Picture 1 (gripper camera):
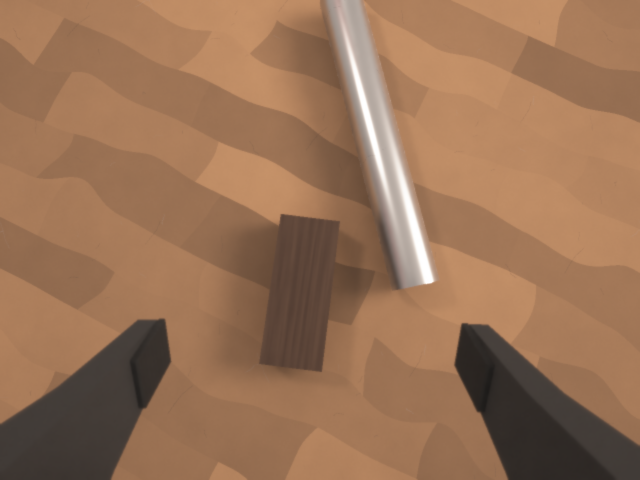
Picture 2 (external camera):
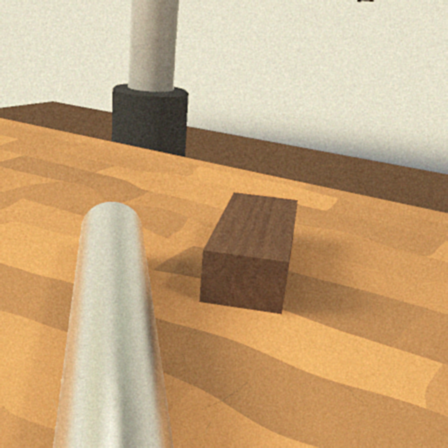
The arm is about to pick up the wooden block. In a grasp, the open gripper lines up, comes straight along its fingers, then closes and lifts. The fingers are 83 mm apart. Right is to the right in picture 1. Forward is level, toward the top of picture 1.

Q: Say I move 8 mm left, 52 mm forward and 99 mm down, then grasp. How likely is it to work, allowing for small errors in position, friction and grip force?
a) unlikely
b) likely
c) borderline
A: c
